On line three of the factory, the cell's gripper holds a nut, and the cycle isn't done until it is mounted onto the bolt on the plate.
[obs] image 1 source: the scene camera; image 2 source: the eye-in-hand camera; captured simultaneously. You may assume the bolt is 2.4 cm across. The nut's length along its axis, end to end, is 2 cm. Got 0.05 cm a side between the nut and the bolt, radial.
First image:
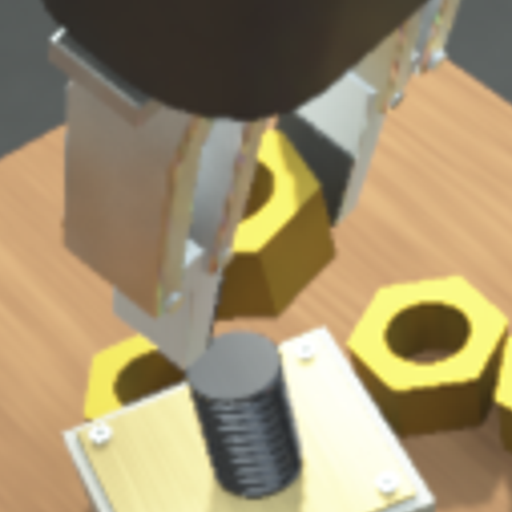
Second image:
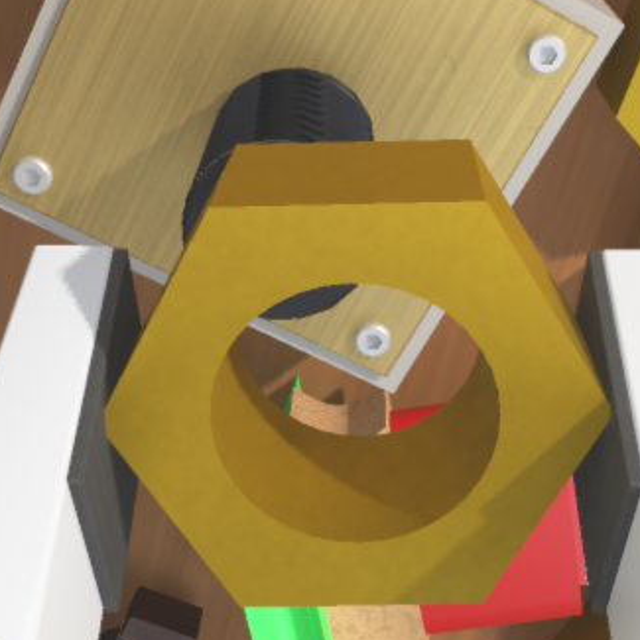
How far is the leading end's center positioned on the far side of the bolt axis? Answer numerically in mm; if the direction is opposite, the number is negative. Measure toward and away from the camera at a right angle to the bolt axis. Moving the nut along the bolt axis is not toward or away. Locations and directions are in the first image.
6.5
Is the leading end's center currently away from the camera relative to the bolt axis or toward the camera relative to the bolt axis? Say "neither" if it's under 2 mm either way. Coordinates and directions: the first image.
Away
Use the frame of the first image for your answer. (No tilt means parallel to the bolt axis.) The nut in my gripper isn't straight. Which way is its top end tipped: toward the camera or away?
Away from the camera.
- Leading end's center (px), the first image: (241,260)
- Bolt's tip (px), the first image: (233,364)
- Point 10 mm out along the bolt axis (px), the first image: (225,334)
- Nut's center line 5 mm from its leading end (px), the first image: (236,244)
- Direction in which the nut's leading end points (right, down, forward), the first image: [0.11, 0.64, 0.76]
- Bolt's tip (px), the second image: (277,235)
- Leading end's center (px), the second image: (359,326)
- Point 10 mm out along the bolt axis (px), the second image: (271,268)
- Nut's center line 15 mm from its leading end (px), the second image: (356,391)
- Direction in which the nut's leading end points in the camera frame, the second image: [0.00, -0.38, 0.93]
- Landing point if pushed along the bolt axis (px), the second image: (361,235)
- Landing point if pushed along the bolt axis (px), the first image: (260,337)
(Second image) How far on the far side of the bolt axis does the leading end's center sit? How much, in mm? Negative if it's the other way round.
-1.2
